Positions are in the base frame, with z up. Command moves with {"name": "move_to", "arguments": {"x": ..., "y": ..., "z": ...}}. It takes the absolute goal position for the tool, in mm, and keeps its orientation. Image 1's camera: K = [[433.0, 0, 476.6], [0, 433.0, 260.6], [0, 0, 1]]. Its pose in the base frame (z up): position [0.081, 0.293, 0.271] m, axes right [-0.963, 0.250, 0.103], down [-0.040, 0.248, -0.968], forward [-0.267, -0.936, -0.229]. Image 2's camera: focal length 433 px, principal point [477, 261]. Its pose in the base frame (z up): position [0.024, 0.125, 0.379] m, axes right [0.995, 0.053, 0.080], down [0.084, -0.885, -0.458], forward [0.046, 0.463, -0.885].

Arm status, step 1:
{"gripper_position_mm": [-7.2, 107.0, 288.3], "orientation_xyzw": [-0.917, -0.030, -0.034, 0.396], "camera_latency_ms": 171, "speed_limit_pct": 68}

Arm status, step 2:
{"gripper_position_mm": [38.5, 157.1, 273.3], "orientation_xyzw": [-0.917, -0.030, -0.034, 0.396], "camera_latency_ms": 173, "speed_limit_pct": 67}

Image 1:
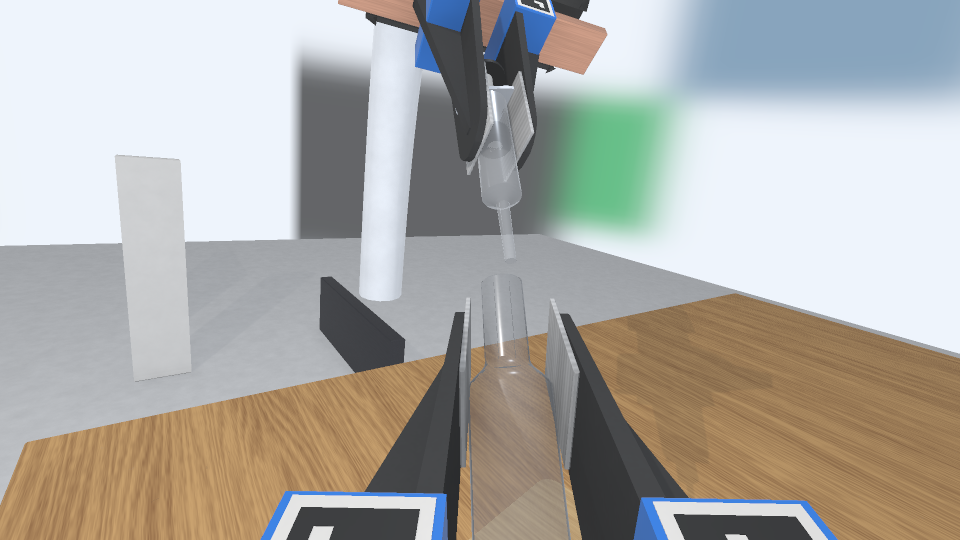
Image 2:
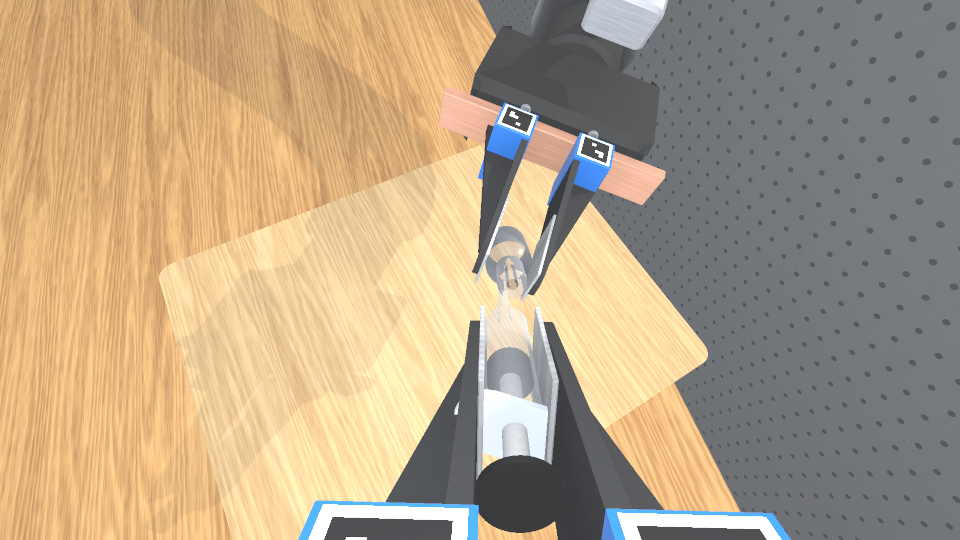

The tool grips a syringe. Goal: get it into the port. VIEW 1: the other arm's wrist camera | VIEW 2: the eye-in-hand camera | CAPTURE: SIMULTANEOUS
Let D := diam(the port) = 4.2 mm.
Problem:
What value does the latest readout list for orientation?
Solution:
[-0.917, -0.030, -0.034, 0.396]
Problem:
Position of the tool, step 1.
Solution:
[-7.2, 107.0, 288.3]
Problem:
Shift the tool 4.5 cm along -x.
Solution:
{"name": "move_to", "arguments": {"x": -6.5, "y": 157.1, "z": 273.3}}
